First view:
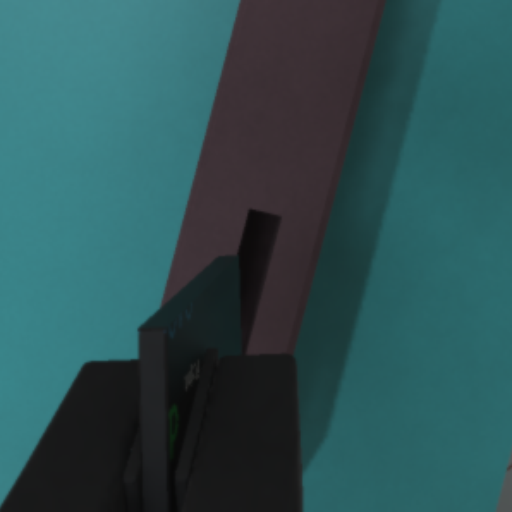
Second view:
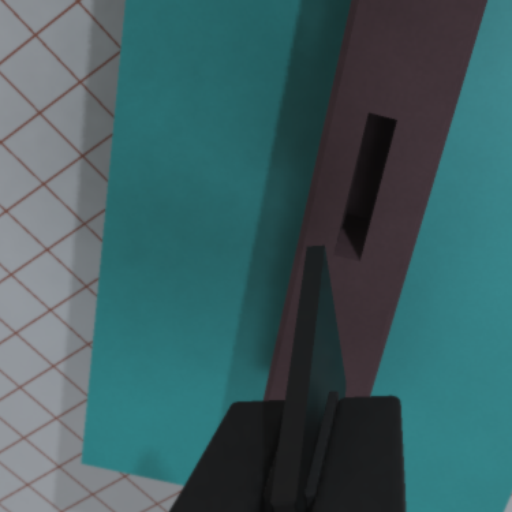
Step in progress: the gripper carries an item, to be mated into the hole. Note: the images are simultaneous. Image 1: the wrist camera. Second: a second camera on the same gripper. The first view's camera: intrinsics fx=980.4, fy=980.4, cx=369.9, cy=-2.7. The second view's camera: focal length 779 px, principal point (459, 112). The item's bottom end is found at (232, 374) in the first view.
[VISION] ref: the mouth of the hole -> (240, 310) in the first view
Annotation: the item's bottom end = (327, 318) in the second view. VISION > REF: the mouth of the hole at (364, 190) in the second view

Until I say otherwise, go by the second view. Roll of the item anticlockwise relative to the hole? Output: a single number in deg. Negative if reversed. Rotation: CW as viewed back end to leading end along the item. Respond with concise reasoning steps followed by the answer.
Across its leading end, its midline runs from (319, 318) to (336, 317)
Matched to the hole, that would run from (319, 317) to (336, 319)
So it's rolled about 17° anticlockwise
Answer: 17
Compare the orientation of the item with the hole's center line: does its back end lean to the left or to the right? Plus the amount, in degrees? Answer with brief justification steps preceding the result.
Leading end at (327, 318)
10 mm back along its center line: (321, 383)
If it were straight, that would be at (311, 375)
The difference has a component of 11.9 px to the right
At about 8.84 px/mm, that's 11.9 / 8.84 = 1.3 mm
Its back end leans asin(1.3 / 10) = 7° that way, so its leading end points to the left
Answer: 7° right
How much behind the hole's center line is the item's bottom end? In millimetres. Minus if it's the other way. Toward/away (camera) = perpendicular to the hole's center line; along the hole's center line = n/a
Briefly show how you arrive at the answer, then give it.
The second view: leading end at (327, 318), hole at (364, 190)
The first view: leading end at (232, 374), hole at (240, 310)
Let g be the gap along the axis, d the offset away from the second view's camera, and s the offset to the right in the second view
s ≈ 0.0 mm
In the second view it looks 16.5 mm out along the axis: 0.52 g + 0.86 d = 16.5
In the first view it looks 6.3 mm out along the axis: 0.33 g - 0.94 d - 0.11 s = 6.3
Solving: g = 27.1 mm, d = 2.8 mm
Answer: 2.8
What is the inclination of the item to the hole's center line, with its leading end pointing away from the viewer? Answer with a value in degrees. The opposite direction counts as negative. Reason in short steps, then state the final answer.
If it were straight, the item would be seen about 40° from end-on
It's seen about 46° from end-on
Its back end leans 46 - 40 = 6° away from the viewer, so its leading end points toward the viewer
Answer: -6
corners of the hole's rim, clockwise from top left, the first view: (249, 208), (282, 216), (231, 411), (197, 404)
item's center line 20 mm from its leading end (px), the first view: (191, 444)
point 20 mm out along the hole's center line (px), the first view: (229, 372)
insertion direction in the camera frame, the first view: [-0.08, -0.02, 1.00]
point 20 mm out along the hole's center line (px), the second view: (342, 266)
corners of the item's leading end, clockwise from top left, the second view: (307, 245), (325, 244), (346, 382), (330, 383)
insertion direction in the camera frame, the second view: [0.03, -0.41, 0.91]
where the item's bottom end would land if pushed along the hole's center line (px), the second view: (360, 205)
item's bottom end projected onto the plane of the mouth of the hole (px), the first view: (245, 289)
